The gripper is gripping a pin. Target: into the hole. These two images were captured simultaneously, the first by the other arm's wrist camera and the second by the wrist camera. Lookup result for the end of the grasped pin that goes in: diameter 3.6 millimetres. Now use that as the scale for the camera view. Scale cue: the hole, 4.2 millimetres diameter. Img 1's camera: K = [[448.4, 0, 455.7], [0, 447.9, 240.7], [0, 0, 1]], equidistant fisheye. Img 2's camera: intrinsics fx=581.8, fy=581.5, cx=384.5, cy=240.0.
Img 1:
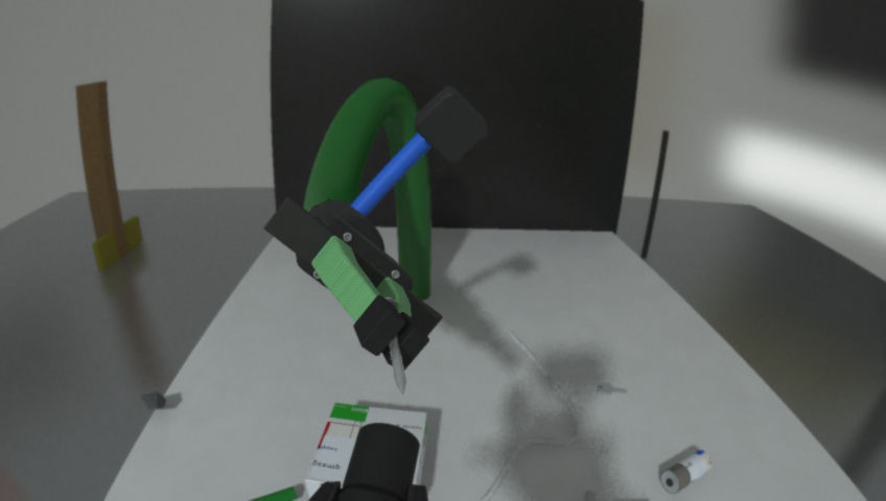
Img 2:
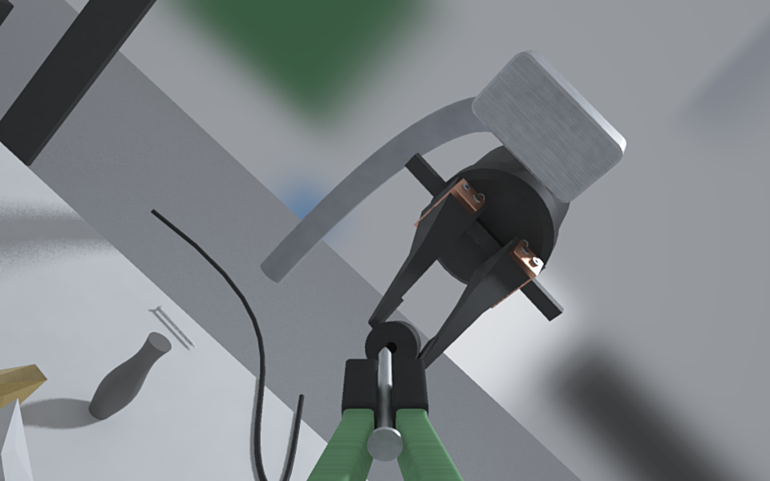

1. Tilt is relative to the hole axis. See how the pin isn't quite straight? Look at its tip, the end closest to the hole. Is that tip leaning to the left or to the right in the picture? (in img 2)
Left
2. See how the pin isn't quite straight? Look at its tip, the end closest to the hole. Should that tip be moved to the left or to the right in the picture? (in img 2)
Right
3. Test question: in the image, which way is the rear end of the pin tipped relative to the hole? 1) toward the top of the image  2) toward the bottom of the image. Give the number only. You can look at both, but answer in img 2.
2
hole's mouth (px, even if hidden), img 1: x=389, y=439
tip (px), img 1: x=402, y=393
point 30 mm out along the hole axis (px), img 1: x=407, y=364
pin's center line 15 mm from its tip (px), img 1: x=397, y=364
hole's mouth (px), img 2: x=390, y=348
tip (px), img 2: x=385, y=347
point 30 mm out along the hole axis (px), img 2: x=381, y=353
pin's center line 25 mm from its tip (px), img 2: x=385, y=384
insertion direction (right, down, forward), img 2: [0.10, 0.13, 0.99]
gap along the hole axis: 17.2 mm
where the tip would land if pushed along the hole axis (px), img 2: x=390, y=345
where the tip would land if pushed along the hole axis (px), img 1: x=391, y=438
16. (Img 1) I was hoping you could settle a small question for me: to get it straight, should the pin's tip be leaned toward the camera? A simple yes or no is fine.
No
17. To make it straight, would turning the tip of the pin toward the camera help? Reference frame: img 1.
No
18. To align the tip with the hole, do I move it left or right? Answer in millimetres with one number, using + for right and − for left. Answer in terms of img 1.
-0.7
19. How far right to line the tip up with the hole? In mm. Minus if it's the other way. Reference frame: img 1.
-0.7
